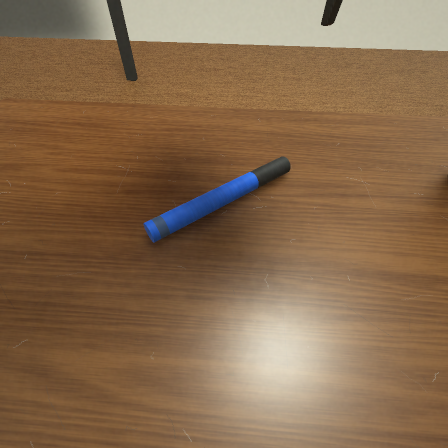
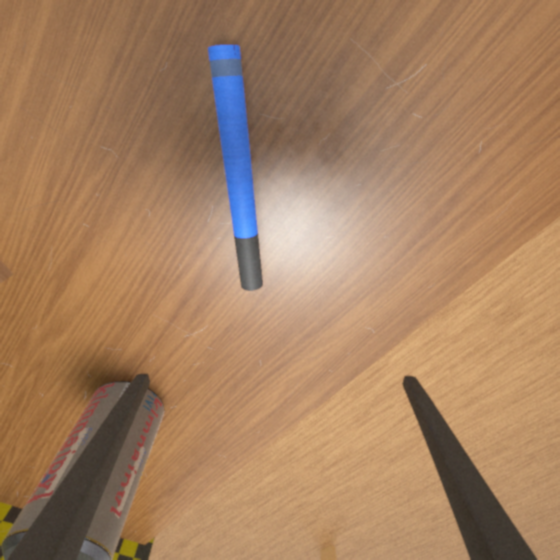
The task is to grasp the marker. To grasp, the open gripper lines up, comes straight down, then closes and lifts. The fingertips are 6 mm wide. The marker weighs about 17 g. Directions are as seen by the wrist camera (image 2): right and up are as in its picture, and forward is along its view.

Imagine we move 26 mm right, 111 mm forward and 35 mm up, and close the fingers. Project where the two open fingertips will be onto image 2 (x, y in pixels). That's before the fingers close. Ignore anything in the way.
[248, 282] and [380, 283]

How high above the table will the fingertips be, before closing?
8 mm

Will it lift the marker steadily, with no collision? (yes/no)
no
